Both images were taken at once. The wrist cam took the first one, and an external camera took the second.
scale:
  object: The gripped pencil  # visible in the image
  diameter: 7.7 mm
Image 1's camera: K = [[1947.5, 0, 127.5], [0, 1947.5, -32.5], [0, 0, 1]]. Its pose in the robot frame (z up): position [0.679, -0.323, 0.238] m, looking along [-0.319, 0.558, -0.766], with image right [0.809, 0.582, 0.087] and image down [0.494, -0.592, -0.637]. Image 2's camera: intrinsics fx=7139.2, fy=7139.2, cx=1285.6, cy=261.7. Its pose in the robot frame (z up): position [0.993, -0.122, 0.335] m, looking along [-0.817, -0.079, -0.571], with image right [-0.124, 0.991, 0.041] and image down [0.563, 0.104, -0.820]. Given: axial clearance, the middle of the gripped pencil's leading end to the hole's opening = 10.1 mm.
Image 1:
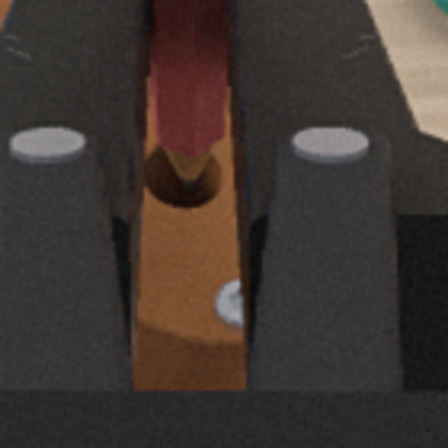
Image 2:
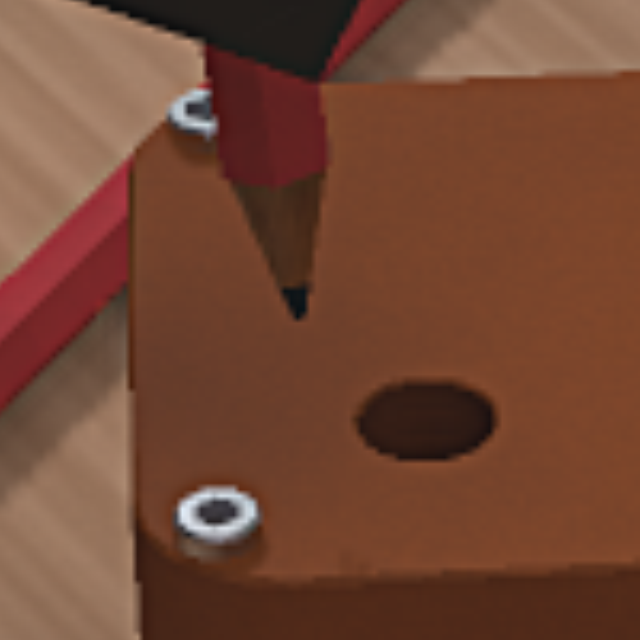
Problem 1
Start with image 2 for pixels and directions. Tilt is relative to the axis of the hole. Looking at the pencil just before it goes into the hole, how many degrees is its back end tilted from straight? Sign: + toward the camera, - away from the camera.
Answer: -5°
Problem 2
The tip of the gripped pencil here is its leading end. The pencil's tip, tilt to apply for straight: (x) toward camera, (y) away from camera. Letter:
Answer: y
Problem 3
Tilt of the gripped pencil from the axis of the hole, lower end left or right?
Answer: Right
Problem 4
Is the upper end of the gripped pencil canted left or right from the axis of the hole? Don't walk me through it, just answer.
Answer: Left
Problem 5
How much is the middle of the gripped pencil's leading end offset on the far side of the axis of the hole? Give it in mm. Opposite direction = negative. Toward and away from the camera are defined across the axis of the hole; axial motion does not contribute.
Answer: -2.3
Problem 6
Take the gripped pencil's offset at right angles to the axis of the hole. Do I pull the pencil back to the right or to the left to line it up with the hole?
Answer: right
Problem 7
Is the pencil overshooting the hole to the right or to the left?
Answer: left
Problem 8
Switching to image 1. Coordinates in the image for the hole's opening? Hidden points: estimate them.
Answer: [183, 173]
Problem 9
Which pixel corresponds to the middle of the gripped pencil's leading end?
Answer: [188, 184]
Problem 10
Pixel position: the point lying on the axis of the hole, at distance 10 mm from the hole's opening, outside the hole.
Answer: [193, 121]
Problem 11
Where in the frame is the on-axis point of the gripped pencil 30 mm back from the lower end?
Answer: [187, 17]
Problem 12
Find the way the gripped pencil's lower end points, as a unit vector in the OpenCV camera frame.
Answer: [0.03, 0.60, 0.80]
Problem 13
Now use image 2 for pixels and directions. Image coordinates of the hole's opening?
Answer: [426, 418]
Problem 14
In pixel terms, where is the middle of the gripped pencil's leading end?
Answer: [299, 317]
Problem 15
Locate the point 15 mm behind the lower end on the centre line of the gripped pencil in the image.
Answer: [268, 112]
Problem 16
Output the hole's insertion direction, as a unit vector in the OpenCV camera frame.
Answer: [-0.04, 0.82, 0.57]
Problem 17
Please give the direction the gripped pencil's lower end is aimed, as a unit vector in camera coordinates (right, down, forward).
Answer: [0.06, 0.86, 0.51]
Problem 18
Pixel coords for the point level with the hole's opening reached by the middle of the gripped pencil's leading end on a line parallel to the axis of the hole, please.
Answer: [305, 444]
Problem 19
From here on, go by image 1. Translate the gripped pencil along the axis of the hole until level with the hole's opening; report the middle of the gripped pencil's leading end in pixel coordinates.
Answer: [178, 236]
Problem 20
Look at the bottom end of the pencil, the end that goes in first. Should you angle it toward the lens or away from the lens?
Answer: toward
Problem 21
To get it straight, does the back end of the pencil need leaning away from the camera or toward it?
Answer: Away from the camera
